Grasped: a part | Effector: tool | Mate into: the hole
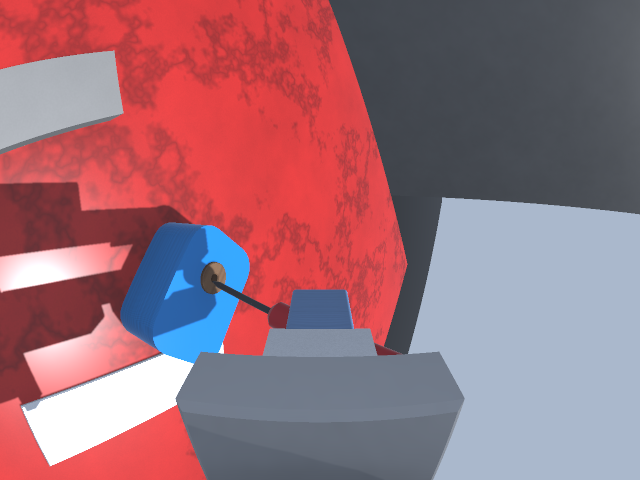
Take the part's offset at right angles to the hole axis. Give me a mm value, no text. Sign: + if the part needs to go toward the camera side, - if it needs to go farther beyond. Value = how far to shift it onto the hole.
-1.5
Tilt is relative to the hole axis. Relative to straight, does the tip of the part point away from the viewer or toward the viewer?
toward
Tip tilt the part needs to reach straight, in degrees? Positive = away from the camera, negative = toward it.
+6°
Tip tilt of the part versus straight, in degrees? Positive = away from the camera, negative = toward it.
-6°
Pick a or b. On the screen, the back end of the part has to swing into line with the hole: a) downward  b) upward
b
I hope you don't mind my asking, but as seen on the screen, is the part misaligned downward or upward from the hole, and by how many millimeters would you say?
Downward, 1.6 mm
